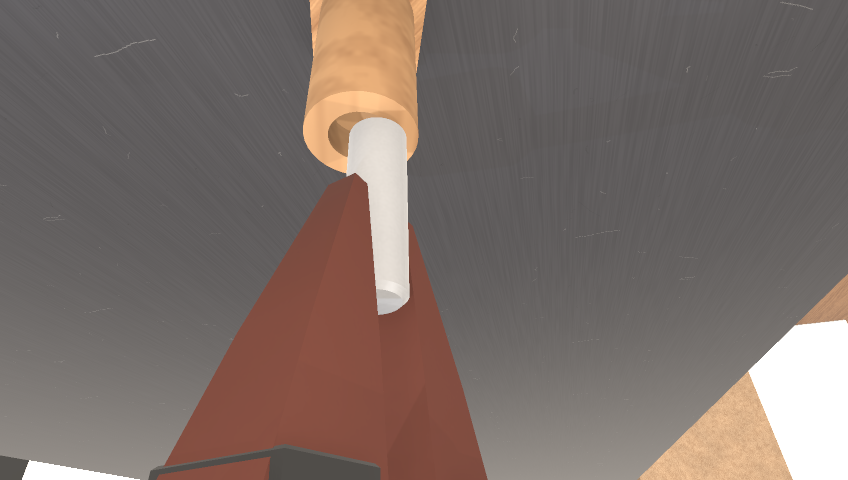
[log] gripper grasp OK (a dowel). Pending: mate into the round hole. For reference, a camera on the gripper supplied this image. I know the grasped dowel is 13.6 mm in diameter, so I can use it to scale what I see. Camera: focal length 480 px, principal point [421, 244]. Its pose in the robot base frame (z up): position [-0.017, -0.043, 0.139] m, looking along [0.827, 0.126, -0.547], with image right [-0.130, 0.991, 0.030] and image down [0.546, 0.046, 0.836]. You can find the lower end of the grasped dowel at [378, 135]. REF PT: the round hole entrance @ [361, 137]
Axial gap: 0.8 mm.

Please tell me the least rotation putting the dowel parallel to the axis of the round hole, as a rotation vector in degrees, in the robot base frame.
[0, 0, 0]

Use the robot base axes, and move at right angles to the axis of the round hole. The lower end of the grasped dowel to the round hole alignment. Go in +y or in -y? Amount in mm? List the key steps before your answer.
Move right ≈ -4.0 mm, along [-0.01, 1.00, 0.00]
Move away from the camera ≈ 1.8 mm, along [1.00, 0.01, 0.00]
y: -4.0 × 1.0 + 1.8 × 0.01 = -4.0 mm
Final answer: -y, 4.0 mm

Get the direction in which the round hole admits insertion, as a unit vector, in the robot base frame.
[0.00, 0.00, -1.00]

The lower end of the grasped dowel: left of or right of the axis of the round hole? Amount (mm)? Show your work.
Tip at [378, 135], round hole at [361, 137]
Gap along the axis ≈ 0.8 mm
Pushed straight in, it lands at [378, 133]
Its miss has a component of 16.6 px right
Scale that way ≈ 4.18 px/mm
Offset = 16.6 / 4.18 = 4.0 mm
Final answer: right, 4.0 mm

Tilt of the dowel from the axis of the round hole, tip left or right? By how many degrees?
0°

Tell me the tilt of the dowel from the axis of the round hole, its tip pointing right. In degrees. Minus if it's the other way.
0

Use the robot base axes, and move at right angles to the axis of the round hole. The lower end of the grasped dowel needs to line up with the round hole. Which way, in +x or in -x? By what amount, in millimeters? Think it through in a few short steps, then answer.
Move right ≈ -4.0 mm, along [-0.01, 1.00, 0.00]
Move away from the camera ≈ 1.8 mm, along [1.00, 0.01, 0.00]
x: -4.0 × -0.01 + 1.8 × 1.0 = 1.8 mm
Final answer: +x, 1.8 mm

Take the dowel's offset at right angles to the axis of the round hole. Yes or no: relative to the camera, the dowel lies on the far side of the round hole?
No

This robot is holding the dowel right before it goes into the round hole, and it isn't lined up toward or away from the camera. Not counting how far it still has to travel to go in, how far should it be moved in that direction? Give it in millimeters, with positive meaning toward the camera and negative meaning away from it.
-1.8 mm

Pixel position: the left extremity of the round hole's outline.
[327, 135]

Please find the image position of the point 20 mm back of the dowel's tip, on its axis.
[376, 201]

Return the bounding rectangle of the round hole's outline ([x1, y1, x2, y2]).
[328, 111, 394, 160]

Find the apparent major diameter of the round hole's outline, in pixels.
67 px

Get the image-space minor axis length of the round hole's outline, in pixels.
48 px

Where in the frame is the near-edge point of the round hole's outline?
[361, 111]

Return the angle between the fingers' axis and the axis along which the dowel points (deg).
0°

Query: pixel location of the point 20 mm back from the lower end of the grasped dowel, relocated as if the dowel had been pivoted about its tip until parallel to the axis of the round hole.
[376, 201]
